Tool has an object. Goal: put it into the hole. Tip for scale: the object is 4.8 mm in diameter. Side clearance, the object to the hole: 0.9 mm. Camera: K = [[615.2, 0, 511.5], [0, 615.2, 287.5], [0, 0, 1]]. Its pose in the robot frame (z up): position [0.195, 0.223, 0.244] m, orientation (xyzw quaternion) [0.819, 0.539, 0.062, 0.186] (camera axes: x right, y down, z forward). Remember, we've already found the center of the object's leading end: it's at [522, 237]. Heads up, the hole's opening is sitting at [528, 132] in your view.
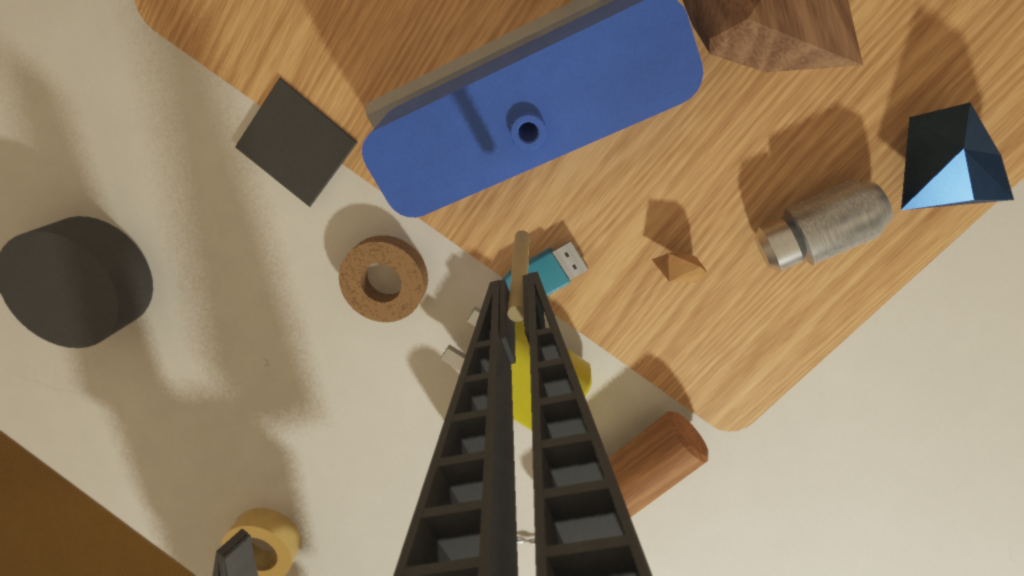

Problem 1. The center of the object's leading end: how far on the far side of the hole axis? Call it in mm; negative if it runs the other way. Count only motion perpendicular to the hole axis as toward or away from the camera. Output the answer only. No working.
29.4

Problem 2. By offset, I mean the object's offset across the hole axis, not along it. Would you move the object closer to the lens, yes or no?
Yes

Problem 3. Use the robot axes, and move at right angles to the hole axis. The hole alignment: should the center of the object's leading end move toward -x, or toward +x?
-x

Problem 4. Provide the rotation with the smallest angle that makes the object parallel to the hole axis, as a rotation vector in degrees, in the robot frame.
[0, 1, 0]

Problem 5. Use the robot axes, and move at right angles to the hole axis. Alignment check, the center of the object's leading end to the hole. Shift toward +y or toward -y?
+y

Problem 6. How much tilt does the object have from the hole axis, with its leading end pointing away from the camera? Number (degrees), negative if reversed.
1

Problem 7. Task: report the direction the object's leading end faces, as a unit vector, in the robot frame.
[-0.13, 0.00, -0.99]

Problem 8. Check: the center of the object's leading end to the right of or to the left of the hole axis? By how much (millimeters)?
Left, 0.1 mm

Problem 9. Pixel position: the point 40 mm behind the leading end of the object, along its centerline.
[518, 297]

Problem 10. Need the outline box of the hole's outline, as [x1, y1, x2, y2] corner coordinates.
[518, 122, 538, 142]

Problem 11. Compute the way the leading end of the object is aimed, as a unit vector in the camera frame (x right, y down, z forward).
[0.04, -0.48, 0.87]

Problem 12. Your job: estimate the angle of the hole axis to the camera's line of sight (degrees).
15 deg

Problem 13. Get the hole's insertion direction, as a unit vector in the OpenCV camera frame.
[0.04, -0.49, 0.87]

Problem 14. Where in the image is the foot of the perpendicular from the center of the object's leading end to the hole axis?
[527, 148]

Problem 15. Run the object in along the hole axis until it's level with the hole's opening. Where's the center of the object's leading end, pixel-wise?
[523, 215]
